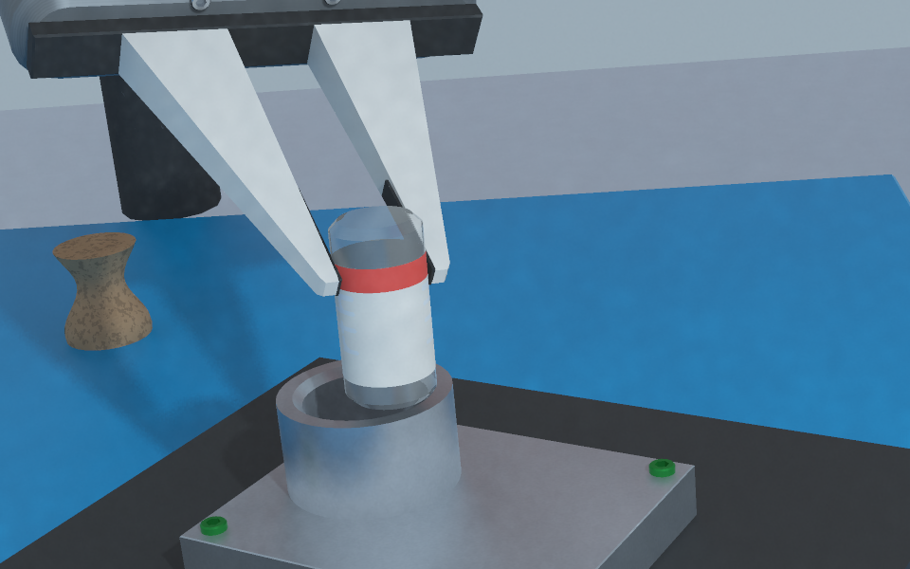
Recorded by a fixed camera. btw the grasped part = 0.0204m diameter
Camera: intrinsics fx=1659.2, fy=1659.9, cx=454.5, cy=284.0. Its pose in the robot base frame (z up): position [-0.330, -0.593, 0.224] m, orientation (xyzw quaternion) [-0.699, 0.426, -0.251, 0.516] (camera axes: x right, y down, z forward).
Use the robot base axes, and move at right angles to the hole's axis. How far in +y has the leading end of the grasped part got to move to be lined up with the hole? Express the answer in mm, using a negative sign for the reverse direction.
11

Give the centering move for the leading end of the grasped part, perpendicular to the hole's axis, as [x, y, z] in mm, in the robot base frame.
[4.6, 10.8, 0.0]

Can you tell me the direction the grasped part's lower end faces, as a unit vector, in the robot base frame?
[-0.02, 0.00, -1.00]

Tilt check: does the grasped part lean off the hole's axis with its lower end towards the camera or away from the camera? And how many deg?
Towards, 1 degree

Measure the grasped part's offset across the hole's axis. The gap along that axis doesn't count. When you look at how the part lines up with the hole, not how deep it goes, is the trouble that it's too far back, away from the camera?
No

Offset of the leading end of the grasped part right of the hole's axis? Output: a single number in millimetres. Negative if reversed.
6

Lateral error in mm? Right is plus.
6 mm

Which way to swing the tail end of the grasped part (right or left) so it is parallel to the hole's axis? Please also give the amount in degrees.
Left, 1 degree

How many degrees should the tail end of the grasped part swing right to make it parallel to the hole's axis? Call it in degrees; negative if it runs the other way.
-1

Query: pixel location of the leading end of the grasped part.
(391, 394)

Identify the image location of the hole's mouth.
(364, 389)

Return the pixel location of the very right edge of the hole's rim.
(427, 382)

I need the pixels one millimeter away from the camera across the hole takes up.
1.7

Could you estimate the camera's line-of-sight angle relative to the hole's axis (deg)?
67 degrees

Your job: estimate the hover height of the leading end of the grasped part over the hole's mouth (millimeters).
2 mm

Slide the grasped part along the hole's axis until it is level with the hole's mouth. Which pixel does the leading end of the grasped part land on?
(392, 404)

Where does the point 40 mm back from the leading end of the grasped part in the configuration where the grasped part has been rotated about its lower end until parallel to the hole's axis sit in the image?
(372, 223)

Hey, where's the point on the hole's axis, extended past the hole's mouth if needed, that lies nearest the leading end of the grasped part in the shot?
(363, 380)
